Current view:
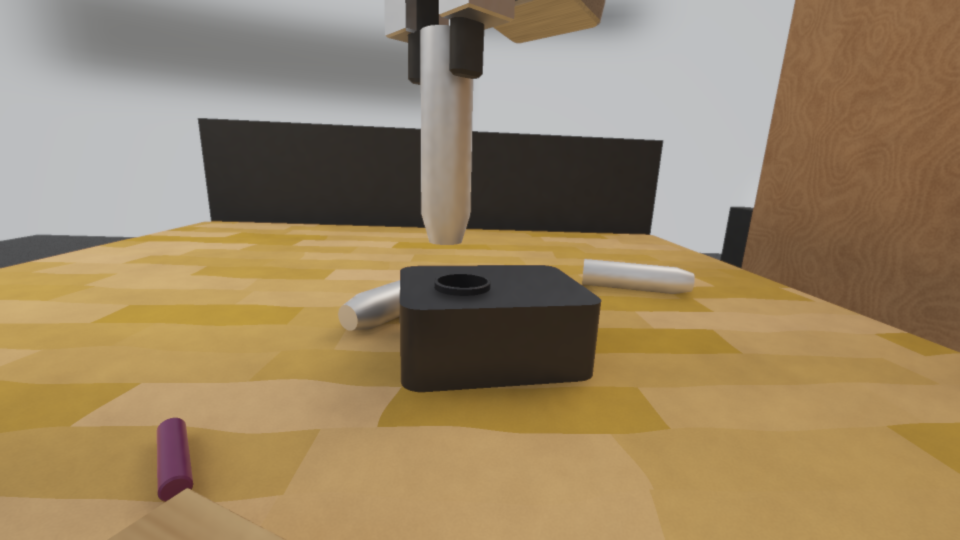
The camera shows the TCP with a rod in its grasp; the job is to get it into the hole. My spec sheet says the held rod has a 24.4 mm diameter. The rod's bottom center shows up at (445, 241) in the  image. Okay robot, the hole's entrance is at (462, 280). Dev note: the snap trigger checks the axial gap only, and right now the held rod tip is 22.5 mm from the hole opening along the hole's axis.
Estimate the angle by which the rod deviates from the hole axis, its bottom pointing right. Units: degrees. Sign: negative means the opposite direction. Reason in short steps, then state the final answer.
Bottom at (445, 241)
50 mm back along its center line: (446, 139)
If it were straight, that would be at (447, 139)
The difference has a component of 0.4 px left
At about 2.09 px/mm, that's 0.4 / 2.09 = 0.2 mm
Its rear end leans asin(0.2 / 50) = 0° that way
Answer: 0
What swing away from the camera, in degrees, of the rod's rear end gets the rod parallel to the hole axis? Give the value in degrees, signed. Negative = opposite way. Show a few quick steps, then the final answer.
If it were straight, the rod would be seen about 79° from end-on
It's seen about 79° from end-on
Its rear end leans 79 - 79 = 0°
Answer: 0
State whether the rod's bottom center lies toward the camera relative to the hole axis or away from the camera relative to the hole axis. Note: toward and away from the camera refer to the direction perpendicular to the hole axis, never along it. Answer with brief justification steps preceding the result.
Bottom at (445, 241), hole at (462, 280)
Gap along the axis ≈ 22.5 mm
Pushed straight in, it lands at (445, 284)
Its miss has a component of 3.8 px toward the camera
Scale that way ≈ 0.52 px/mm
Offset = 3.8 / 0.52 = 7.3 mm
Answer: toward
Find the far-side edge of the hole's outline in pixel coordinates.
(462, 274)
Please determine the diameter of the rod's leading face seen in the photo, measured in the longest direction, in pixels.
32 px
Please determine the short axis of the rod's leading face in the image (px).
6 px
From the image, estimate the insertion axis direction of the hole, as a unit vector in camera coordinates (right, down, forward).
[-0.04, 0.97, 0.25]
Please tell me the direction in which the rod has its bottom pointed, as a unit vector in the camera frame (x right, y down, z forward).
[-0.04, 0.97, 0.26]
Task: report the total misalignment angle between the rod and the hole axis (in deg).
0 deg
